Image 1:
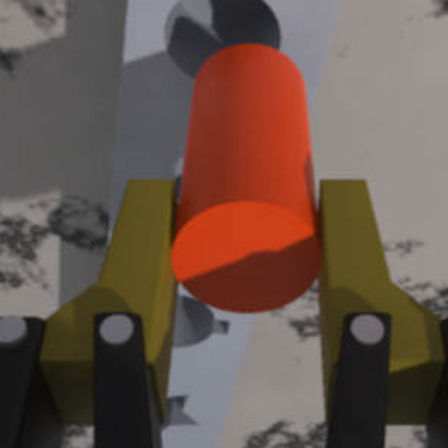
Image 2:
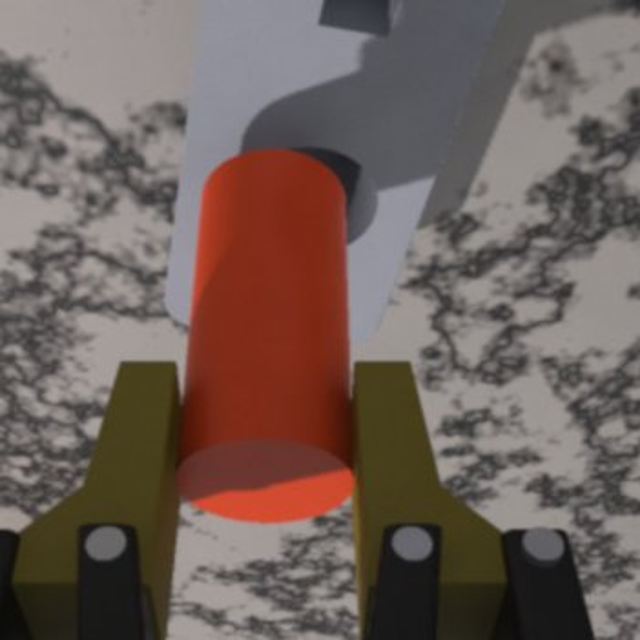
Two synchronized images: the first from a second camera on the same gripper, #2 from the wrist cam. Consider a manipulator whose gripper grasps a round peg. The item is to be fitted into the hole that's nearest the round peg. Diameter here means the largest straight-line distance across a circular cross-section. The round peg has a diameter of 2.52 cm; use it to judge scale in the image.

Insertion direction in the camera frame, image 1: [-0.01, -0.65, 0.76]
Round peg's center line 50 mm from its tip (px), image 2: (265, 454)
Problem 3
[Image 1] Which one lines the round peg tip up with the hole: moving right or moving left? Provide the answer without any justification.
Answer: Left
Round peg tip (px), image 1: (249, 94)
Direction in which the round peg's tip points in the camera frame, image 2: [0.01, -0.81, 0.59]
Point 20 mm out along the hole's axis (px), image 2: (308, 279)
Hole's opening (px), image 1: (222, 37)
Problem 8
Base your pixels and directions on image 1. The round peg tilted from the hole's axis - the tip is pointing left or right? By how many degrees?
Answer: 0°
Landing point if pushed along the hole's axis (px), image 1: (250, 69)
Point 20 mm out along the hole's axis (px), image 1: (218, 88)
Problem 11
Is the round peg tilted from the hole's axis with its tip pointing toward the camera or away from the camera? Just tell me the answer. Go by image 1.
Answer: Away
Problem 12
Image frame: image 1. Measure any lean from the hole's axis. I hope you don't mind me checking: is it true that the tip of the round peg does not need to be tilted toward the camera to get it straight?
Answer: No
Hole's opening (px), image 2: (307, 204)
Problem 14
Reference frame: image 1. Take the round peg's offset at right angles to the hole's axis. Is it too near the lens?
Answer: No
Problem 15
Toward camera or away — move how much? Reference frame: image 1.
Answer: 8 mm toward the camera.
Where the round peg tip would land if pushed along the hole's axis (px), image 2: (274, 167)
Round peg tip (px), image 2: (273, 203)
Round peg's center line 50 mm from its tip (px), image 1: (247, 241)
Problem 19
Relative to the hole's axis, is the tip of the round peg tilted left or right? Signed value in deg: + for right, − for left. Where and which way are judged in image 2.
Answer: 0
